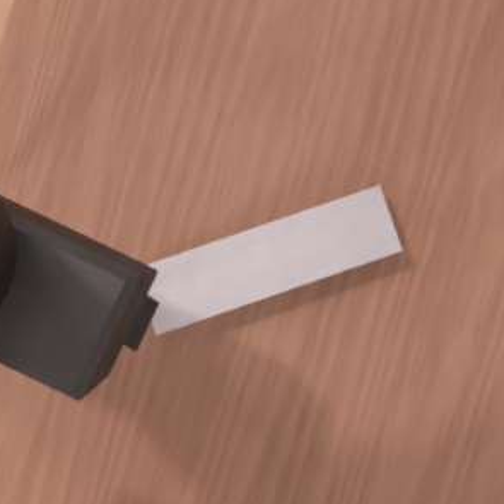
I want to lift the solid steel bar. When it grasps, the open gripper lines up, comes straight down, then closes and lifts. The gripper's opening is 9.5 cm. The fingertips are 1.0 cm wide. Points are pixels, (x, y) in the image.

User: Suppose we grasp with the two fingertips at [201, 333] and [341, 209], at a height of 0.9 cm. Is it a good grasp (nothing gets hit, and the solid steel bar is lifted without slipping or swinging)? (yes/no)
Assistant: no
